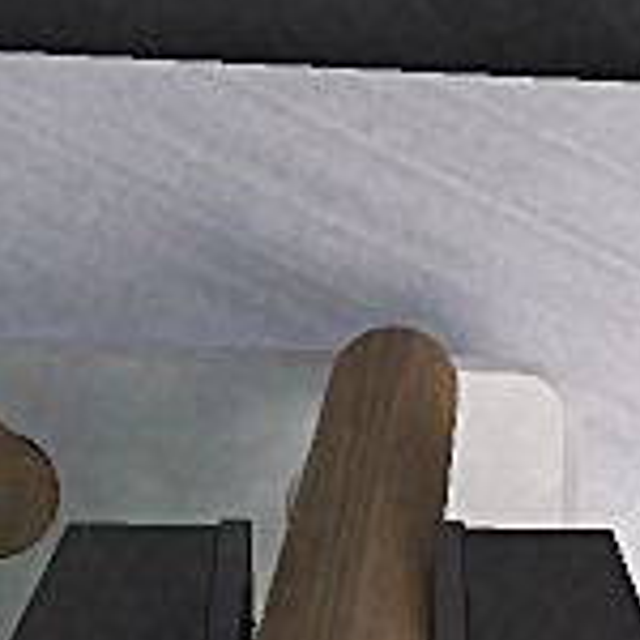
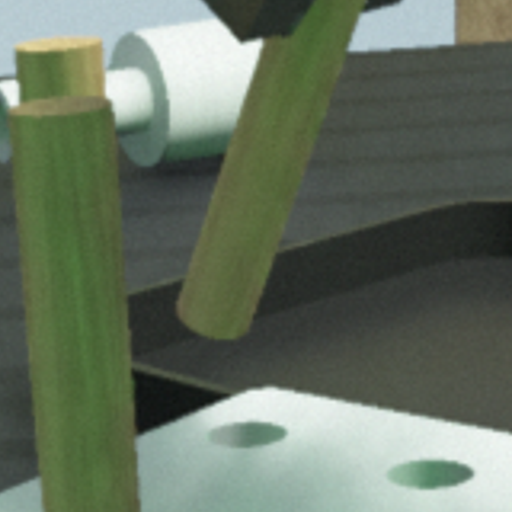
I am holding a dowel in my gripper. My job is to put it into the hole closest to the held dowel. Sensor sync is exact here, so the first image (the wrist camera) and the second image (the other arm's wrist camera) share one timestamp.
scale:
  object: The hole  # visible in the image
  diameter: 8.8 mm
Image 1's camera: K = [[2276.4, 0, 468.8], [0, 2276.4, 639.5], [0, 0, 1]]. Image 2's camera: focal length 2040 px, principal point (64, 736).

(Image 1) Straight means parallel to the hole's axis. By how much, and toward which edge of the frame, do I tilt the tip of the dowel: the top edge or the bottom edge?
26.6° toward the bottom edge

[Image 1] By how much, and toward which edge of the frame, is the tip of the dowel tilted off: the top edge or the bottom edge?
26.6° toward the top edge

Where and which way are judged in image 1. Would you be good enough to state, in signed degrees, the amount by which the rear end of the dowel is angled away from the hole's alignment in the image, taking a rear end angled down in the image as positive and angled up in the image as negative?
+26.6°

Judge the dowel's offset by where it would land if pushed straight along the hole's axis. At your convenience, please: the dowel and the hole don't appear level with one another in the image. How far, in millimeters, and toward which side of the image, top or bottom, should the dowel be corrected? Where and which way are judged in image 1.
Toward the bottom, 6.3 mm

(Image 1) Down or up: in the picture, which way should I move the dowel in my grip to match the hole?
down

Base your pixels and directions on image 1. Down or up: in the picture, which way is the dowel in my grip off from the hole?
up

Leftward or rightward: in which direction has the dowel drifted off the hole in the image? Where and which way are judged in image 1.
Rightward

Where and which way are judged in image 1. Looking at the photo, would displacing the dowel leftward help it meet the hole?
Yes

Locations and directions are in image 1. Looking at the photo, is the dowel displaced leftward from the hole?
No

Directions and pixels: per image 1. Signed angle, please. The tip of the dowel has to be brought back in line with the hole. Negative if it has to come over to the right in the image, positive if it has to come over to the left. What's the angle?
3.1°
